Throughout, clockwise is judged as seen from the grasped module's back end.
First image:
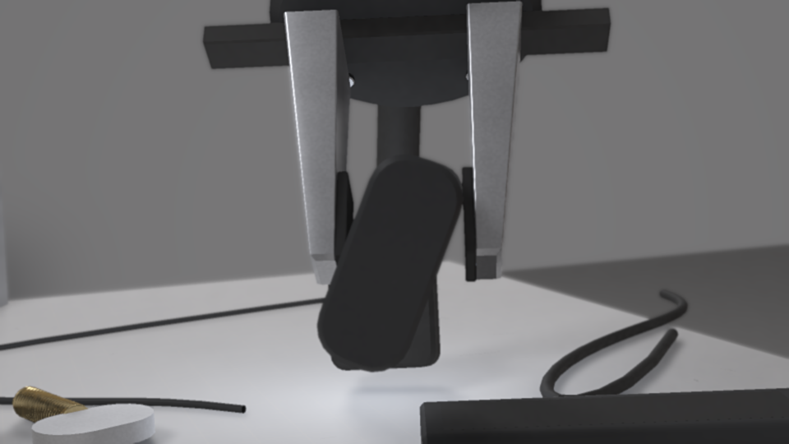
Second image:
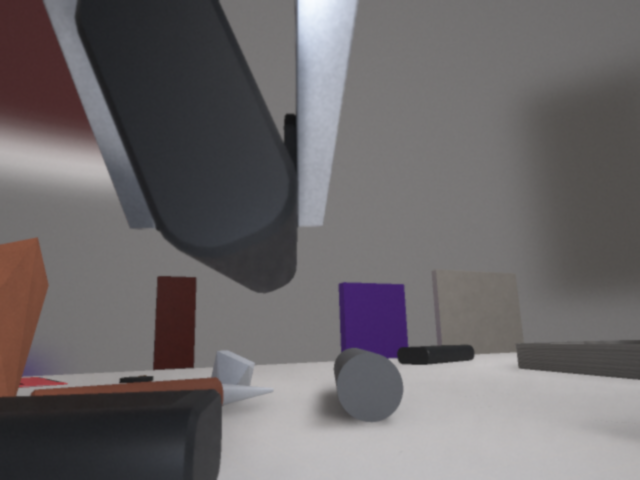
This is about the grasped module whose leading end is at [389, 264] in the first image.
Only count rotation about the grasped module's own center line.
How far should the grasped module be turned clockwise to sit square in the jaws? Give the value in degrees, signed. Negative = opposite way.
22.7
